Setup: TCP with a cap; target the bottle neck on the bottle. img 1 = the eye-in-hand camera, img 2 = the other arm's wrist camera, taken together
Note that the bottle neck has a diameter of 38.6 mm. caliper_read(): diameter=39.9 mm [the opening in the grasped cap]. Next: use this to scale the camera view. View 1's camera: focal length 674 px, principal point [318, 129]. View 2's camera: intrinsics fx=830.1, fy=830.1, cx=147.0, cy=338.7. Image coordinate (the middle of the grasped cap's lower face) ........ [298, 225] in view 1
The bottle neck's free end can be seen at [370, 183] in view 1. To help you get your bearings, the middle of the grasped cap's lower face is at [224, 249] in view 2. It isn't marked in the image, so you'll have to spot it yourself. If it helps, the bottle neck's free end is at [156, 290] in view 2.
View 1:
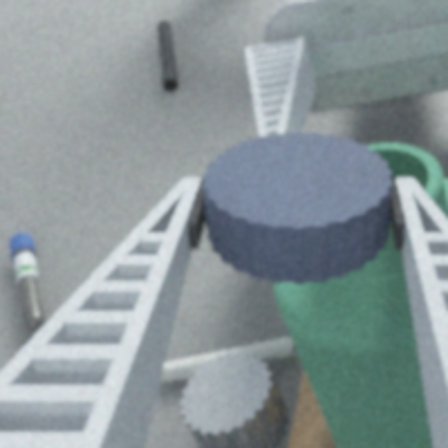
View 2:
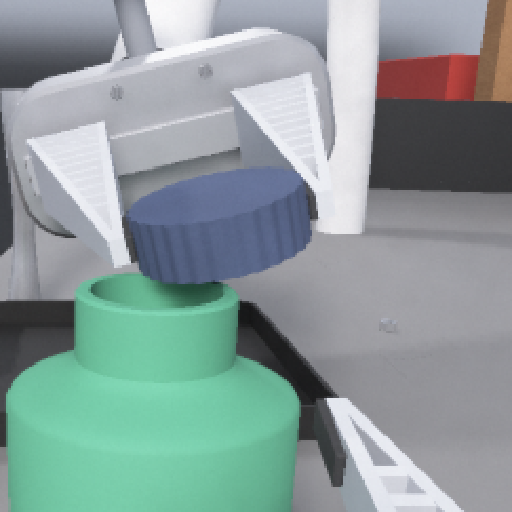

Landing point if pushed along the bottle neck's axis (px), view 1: [305, 243]
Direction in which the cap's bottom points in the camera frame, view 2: [0.22, 0.89, 0.40]
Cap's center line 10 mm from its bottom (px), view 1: [298, 190]
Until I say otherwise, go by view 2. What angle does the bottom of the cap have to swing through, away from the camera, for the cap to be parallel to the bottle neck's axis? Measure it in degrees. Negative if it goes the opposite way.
-8
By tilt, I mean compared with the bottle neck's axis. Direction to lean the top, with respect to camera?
Away from the camera.
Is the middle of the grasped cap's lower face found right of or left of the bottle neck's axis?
Right
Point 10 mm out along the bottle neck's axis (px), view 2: [158, 247]
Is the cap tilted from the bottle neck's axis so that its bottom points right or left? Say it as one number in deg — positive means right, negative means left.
14
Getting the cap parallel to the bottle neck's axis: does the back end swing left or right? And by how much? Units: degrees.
Right, 14°
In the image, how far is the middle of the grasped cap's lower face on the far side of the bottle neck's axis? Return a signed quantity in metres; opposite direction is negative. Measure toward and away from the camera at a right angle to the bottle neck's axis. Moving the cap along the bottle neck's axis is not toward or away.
0.021
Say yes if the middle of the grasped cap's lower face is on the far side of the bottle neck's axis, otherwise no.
Yes
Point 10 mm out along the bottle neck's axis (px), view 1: [362, 153]
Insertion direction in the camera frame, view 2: [-0.03, 0.95, 0.30]
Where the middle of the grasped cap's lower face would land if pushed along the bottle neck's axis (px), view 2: [222, 272]
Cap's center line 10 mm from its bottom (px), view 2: [216, 212]
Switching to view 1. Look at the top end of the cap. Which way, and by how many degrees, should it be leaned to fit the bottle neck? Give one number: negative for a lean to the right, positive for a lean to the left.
+15°
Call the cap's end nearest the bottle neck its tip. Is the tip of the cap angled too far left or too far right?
Too far left
